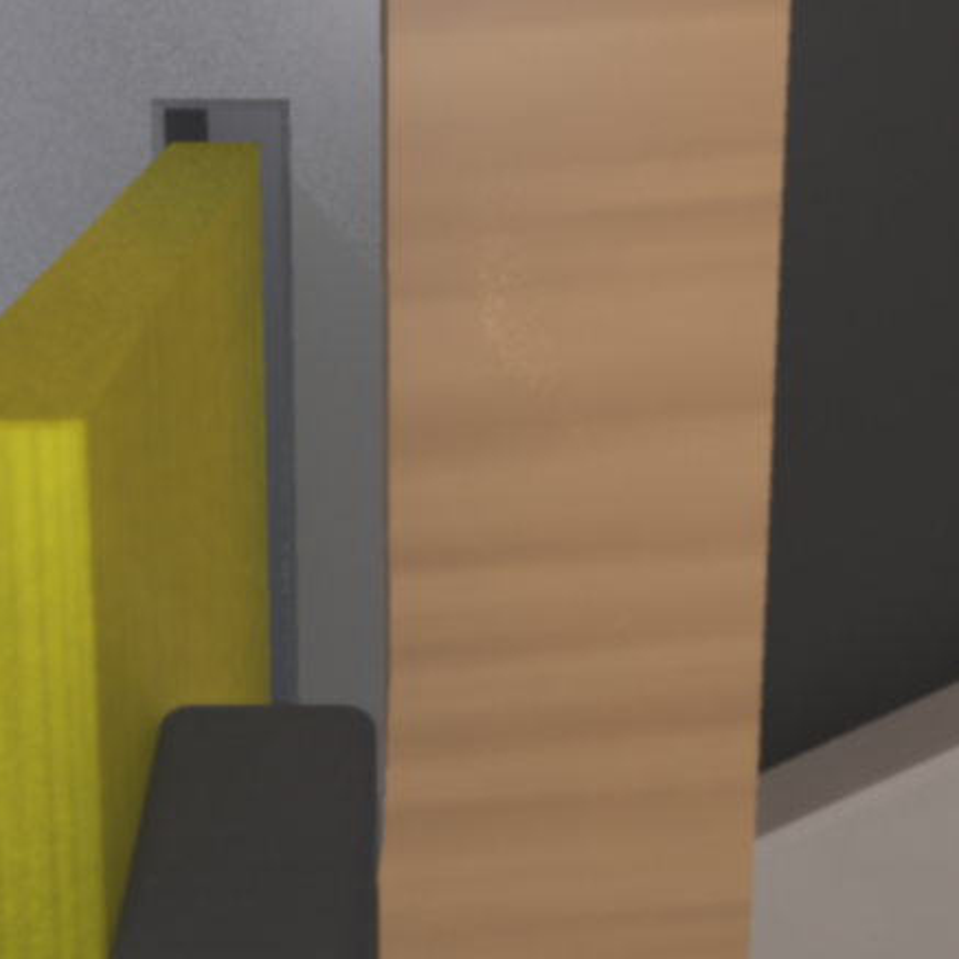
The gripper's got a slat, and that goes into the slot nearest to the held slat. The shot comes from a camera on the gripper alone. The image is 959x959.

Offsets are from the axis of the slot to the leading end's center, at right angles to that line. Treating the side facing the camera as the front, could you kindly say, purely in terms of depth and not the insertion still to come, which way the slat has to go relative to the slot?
Toward the front

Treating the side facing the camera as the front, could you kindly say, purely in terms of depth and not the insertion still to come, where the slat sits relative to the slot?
Behind it
